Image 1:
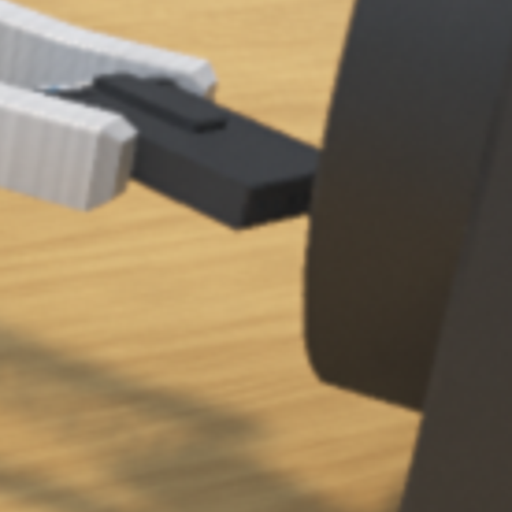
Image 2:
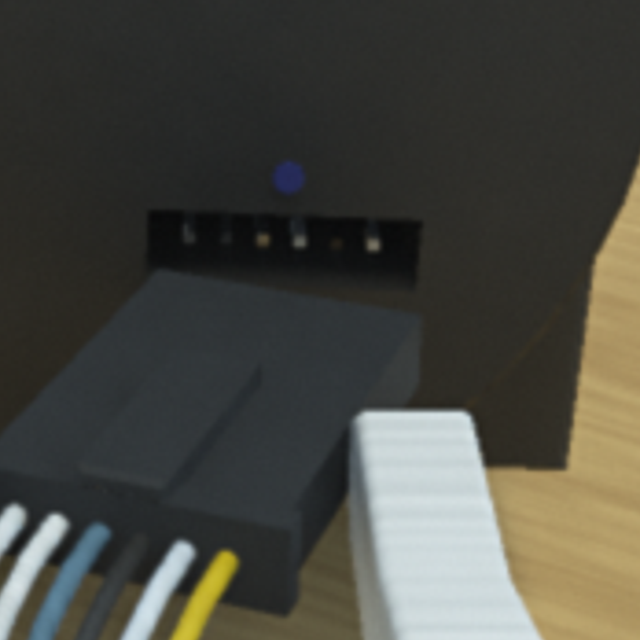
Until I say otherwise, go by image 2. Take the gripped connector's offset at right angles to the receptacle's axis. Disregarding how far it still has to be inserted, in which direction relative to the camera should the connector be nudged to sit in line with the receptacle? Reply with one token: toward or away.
toward
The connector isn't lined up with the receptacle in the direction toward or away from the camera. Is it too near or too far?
Too far
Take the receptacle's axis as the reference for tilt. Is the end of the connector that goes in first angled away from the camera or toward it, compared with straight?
away
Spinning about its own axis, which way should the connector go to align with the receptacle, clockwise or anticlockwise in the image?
It should go clockwise.
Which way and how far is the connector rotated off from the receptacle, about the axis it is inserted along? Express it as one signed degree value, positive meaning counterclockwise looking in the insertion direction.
+2.5°
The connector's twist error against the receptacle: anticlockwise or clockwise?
The twist error is anticlockwise.
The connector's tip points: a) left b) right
b
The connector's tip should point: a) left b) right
a
